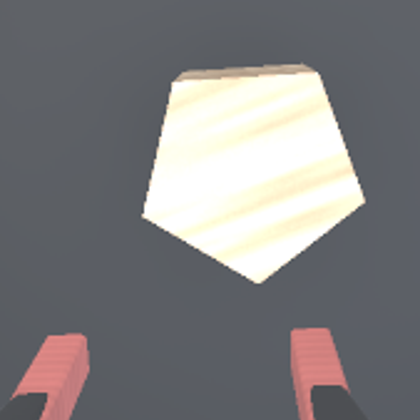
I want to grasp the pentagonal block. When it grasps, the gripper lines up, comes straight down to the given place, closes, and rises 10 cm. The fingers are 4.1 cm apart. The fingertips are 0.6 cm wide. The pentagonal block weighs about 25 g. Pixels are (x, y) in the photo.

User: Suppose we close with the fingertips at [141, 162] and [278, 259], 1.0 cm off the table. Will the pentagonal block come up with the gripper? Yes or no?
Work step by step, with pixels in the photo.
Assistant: Way in: clear.
The fingers overlap it by 1.9 cm from their tips.
Width at the pads: 3.2 cm
Once gripped, the pads press on it about 20° from head-on.
Weight: about 25 g
Center of mass: [249, 159], 1.8 cm horizontally from the middle of where it's gripped
The pads can hold that.
Answer: Yes
